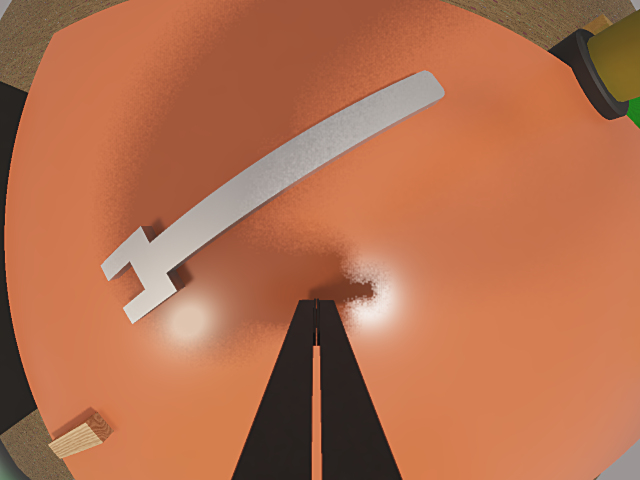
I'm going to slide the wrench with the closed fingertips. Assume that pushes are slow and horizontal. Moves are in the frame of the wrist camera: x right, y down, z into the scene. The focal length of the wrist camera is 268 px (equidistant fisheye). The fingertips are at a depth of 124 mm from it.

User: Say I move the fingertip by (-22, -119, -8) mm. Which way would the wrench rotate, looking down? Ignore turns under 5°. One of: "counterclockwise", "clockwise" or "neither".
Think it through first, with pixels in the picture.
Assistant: The push goes from (316, 304) to (273, 67).
In the picture, it goes mostly up.
The center of mass is at (244, 195).
The push's line passes right of the center of mass.
Pushing up, right of the center of mass, turns it counterclockwise.
Answer: counterclockwise
